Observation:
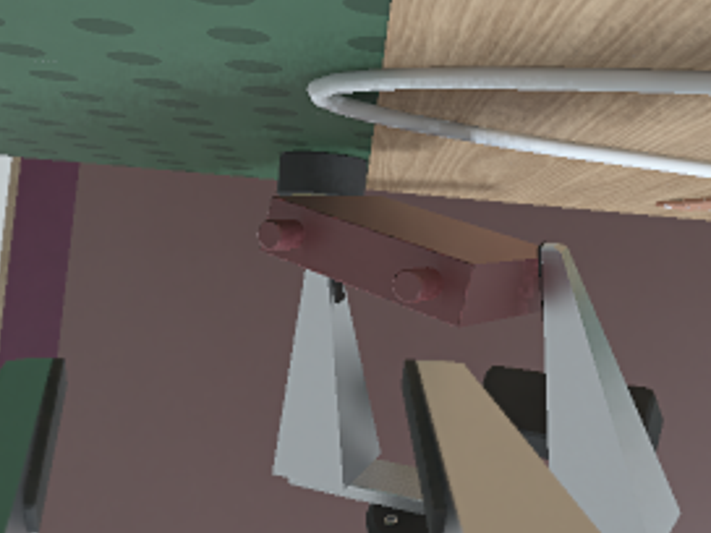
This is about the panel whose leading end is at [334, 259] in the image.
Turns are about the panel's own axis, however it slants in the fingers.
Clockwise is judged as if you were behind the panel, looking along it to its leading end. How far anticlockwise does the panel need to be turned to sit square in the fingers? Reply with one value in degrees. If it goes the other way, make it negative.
-13.9
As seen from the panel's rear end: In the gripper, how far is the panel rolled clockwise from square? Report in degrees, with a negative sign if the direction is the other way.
-13.9
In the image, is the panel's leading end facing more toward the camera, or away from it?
Toward
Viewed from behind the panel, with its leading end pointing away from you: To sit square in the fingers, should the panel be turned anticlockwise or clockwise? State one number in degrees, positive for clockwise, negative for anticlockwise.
13.9
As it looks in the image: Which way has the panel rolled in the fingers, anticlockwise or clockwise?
Clockwise
